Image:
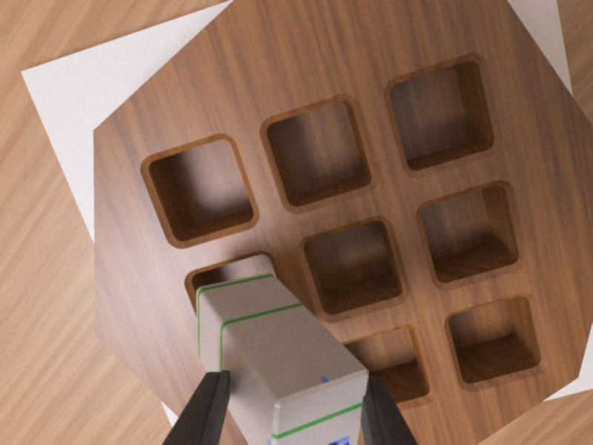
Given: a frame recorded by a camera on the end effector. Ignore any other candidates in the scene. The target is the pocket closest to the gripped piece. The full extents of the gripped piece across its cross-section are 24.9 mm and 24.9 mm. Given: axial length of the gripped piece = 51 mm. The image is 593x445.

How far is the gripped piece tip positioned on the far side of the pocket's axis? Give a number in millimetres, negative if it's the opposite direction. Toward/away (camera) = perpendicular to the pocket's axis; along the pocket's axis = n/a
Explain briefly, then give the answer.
Leading end at (234, 312), pocket at (240, 303)
Gap along the axis ≈ 10.6 mm
Pushed straight in, it lands at (238, 299)
Its miss has a component of 3.6 px towards the camera
Scale that way ≈ 2.8 px/mm
Offset = 3.6 / 2.8 = 1.3 mm
=> -1.3

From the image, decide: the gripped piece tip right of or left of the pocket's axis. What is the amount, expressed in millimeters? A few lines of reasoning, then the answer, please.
Leading end at (234, 312), pocket at (240, 303)
Gap along the axis ≈ 10.6 mm
Pushed straight in, it lands at (238, 299)
Its miss has a component of 3.1 px left
Scale that way ≈ 3.02 px/mm
Offset = 3.1 / 3.02 = 1.0 mm
=> Left, 1.0 mm

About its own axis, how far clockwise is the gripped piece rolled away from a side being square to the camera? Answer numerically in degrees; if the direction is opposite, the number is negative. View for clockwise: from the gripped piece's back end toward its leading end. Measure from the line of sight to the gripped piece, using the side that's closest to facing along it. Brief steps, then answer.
Across its leading end, its midline runs from (198, 321) to (267, 304)
Square to the camera, that would run from (203, 336) to (264, 289)
So it's rolled about 31° clockwise
=> +31

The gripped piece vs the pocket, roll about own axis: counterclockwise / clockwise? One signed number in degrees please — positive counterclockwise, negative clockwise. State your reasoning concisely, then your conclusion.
Across its leading end, its midline runs from (198, 321) to (267, 304)
Matched to the pocket, that would run from (200, 331) to (266, 295)
So it's rolled about 19° clockwise
=> -19

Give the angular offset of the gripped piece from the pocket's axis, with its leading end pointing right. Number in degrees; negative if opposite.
-32

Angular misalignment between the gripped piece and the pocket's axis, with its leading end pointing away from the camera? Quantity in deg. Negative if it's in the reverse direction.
-1

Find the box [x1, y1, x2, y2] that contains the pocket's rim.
[187, 254, 292, 350]

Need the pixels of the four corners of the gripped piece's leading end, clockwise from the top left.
(198, 288), (269, 273), (266, 334), (198, 353)

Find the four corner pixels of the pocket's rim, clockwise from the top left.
(187, 277), (267, 254), (292, 329), (215, 350)

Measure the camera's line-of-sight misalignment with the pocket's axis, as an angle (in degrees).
24 degrees

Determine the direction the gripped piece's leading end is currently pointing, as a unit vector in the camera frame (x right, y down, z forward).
[-0.49, -0.37, 0.79]

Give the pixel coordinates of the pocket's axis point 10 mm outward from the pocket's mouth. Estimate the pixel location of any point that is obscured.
(236, 316)

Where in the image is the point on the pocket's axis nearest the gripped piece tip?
(236, 317)
